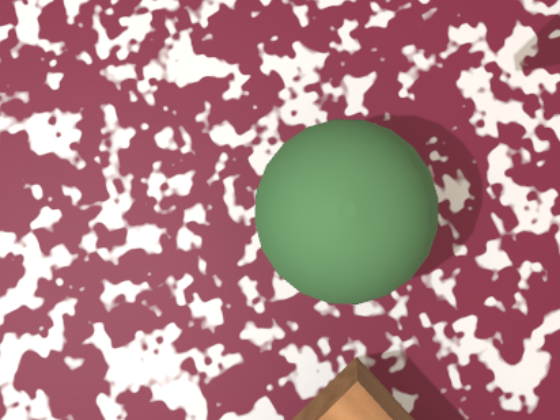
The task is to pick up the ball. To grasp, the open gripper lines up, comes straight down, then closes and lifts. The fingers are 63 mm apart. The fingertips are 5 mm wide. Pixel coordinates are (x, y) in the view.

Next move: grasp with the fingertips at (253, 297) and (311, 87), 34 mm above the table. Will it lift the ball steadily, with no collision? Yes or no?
No
